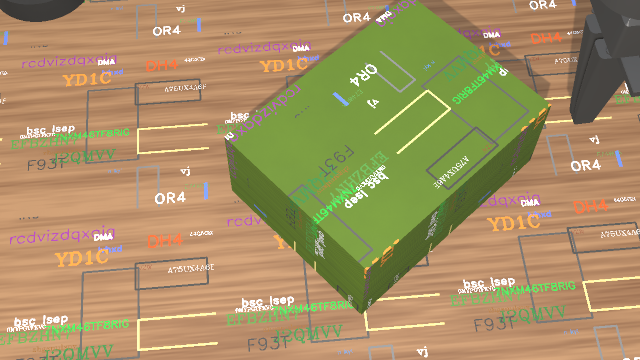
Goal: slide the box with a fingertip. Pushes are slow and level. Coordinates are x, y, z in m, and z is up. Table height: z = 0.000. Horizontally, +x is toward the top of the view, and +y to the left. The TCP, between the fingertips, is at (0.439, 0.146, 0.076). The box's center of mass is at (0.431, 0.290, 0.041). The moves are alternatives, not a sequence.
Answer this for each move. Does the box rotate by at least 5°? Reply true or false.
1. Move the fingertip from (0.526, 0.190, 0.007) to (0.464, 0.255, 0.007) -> false
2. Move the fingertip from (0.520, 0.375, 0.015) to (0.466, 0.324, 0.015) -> false
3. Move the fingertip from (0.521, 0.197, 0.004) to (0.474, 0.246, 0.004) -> false
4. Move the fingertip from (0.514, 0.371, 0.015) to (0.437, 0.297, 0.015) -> false
